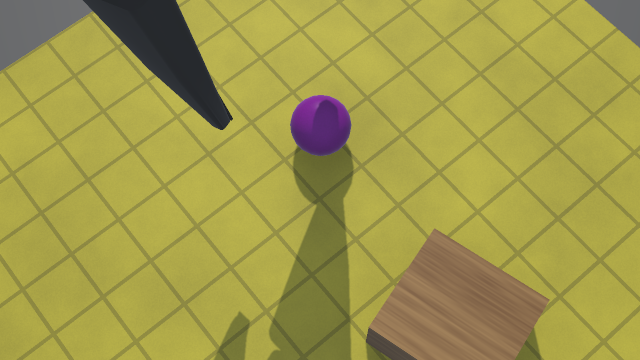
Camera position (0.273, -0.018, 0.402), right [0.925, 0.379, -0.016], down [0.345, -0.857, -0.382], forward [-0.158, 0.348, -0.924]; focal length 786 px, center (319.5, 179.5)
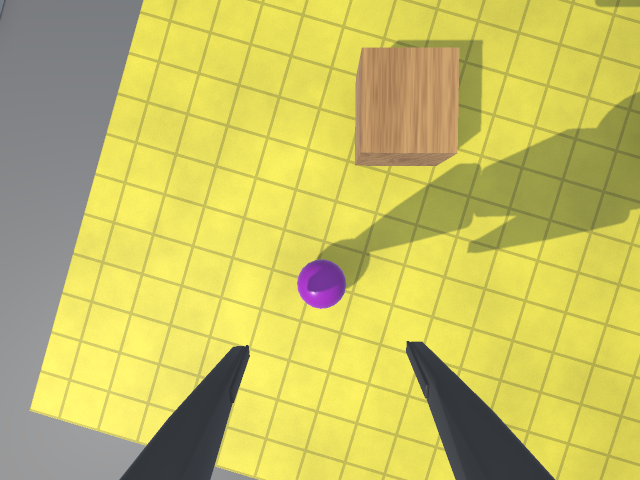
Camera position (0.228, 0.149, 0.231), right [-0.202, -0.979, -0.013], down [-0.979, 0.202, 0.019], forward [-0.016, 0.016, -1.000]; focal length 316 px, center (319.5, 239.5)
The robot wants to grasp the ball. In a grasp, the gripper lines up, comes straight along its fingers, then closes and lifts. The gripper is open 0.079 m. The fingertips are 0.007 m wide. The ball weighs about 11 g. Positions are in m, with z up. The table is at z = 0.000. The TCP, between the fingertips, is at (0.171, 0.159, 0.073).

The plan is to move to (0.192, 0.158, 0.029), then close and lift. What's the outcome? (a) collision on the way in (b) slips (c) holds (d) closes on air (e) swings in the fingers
b
